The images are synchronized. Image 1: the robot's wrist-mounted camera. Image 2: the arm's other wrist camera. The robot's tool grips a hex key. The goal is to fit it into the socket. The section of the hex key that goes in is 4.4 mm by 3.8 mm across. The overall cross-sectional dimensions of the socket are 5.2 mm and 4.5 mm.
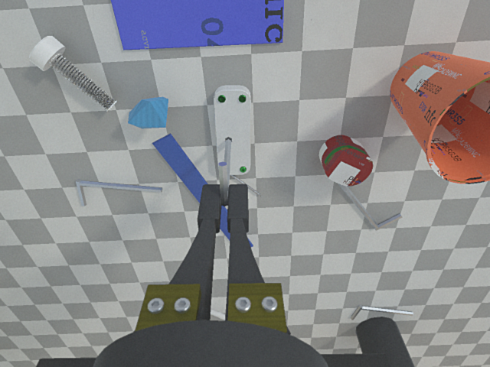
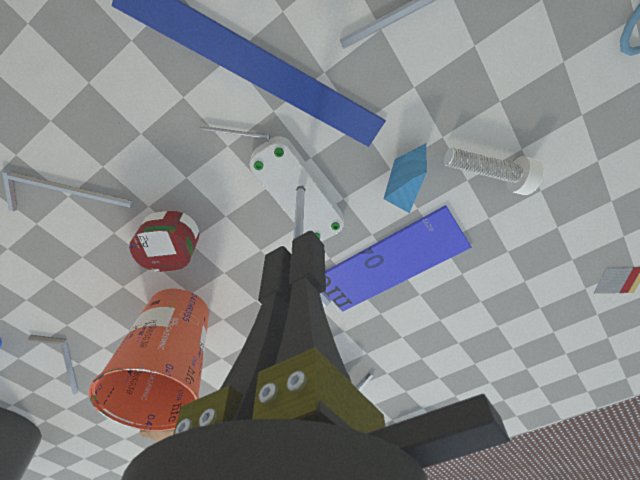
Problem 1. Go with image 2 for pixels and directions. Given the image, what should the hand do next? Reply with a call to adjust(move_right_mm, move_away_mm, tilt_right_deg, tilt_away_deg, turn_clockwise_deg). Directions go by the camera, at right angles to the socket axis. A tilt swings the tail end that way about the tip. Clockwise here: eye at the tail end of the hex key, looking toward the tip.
adjust(0.1, 0.0, 0, 0, 0)
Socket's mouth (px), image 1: (228, 140)
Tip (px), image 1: (228, 141)
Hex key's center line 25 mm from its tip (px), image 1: (227, 160)
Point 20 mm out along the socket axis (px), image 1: (227, 155)
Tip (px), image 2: (300, 191)
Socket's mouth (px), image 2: (300, 189)
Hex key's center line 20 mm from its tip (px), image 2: (299, 211)
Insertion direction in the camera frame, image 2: [-0.01, -0.58, 0.81]
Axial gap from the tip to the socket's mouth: 2.1 mm
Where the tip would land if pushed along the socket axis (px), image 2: (300, 189)
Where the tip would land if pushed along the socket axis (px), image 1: (228, 140)
